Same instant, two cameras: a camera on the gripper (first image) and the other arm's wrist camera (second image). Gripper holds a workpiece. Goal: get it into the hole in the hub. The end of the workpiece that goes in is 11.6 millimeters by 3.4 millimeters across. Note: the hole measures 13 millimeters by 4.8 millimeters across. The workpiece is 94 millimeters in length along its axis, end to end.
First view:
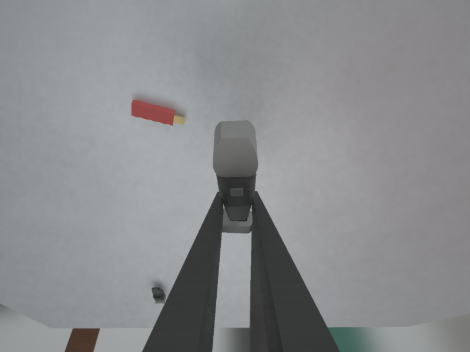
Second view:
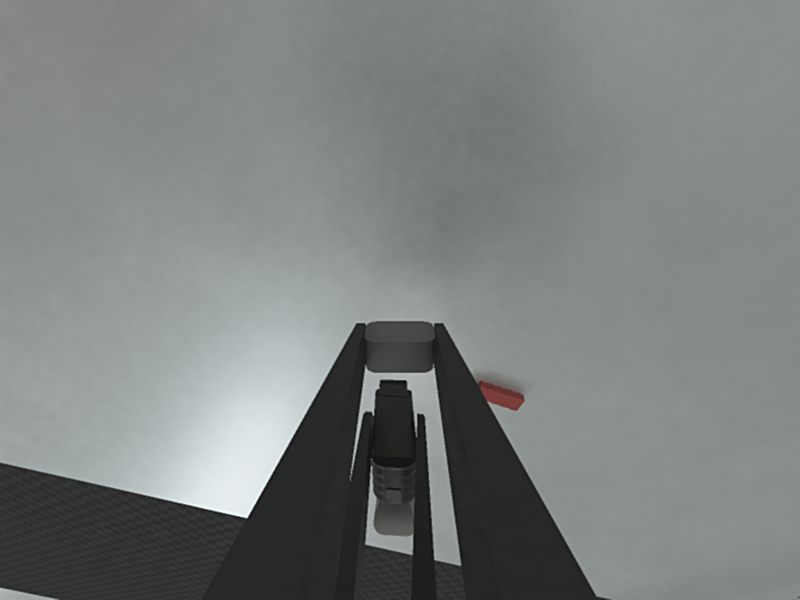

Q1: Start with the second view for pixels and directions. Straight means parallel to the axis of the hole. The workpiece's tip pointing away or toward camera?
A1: away
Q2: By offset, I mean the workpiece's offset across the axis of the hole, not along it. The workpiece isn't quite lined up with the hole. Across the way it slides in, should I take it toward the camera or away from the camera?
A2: away
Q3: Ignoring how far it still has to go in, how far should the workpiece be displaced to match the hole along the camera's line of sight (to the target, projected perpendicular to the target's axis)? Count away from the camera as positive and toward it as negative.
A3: +3.1 mm
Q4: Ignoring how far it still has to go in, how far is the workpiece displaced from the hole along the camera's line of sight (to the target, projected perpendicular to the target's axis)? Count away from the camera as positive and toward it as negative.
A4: -3.1 mm
